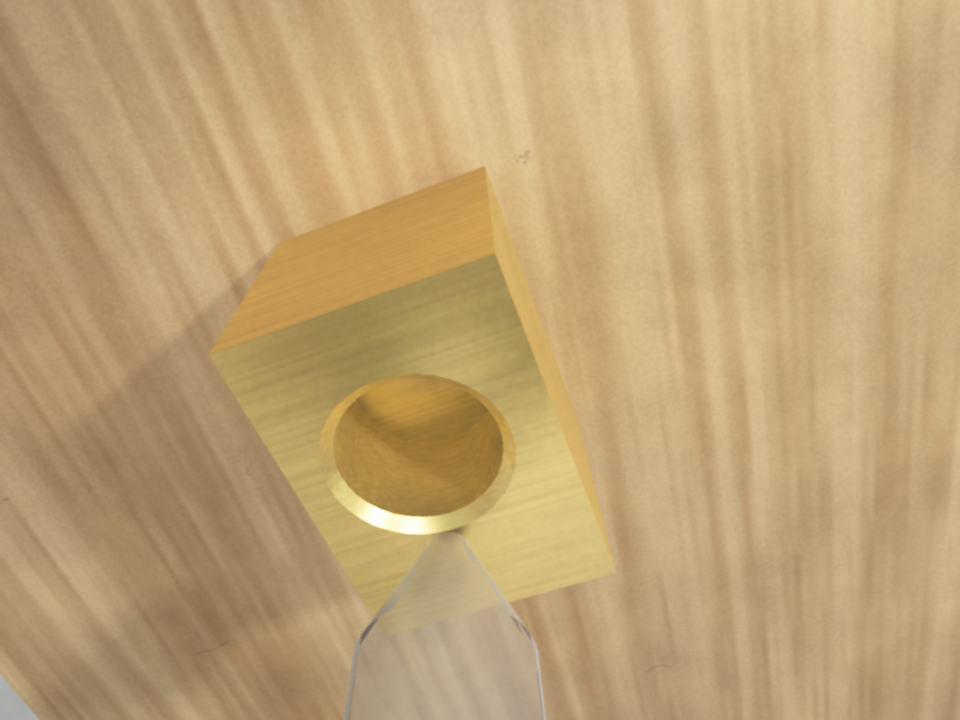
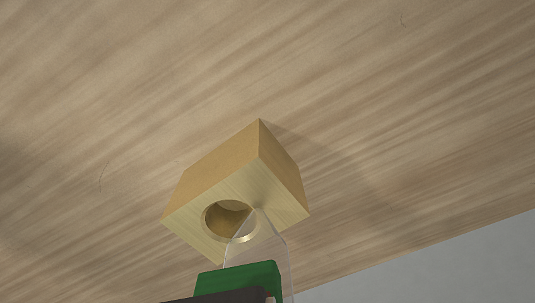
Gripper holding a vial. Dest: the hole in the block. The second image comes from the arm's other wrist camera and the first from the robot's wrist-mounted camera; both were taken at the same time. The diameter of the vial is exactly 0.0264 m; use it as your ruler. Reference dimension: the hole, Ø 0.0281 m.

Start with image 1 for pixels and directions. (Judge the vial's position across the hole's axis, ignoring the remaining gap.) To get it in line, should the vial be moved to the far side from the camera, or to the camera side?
To the camera side, 16.2 mm.
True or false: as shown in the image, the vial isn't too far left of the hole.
True
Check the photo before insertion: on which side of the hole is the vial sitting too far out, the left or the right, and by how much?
The right, 5.7 mm
